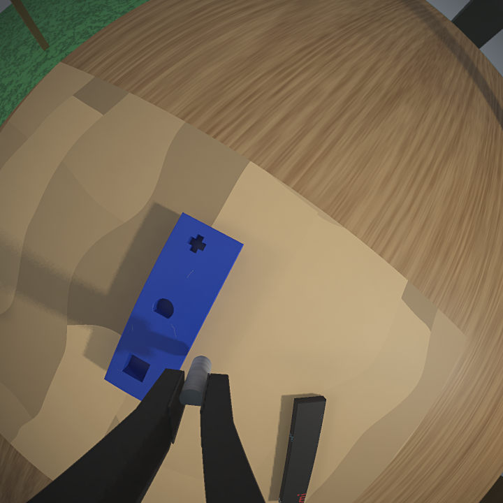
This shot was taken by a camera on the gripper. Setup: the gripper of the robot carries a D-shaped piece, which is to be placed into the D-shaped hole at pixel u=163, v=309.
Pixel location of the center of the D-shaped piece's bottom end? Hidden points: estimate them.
(201, 364)
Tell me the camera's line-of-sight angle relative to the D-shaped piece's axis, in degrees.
26.9
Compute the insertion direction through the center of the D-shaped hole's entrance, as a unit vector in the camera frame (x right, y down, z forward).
[-0.11, 0.09, 0.99]
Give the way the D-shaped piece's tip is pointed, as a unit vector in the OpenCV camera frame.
[-0.06, 0.00, 1.00]
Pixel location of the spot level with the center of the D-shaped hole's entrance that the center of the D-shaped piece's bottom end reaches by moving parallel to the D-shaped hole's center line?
(203, 358)
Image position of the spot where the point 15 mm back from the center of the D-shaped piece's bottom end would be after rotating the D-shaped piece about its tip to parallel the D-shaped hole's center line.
(198, 378)
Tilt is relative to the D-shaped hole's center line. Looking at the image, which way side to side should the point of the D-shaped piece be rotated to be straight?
Left
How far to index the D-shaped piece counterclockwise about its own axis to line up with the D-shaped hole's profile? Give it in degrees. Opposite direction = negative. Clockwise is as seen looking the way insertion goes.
-23.9
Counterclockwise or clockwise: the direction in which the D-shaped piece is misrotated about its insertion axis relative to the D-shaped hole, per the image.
counterclockwise
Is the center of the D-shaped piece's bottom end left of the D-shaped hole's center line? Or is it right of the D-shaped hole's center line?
Right
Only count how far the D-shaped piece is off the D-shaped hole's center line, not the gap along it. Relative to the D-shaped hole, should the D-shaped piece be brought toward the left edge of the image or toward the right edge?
It should be brought toward the left edge.
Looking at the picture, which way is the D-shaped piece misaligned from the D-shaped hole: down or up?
Down
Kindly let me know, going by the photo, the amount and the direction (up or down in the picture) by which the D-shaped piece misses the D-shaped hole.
Down, 23 mm
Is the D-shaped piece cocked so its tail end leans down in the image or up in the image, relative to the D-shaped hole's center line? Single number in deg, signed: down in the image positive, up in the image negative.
5.1
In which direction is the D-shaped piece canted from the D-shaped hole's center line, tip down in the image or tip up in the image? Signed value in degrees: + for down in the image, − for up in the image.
-5.1
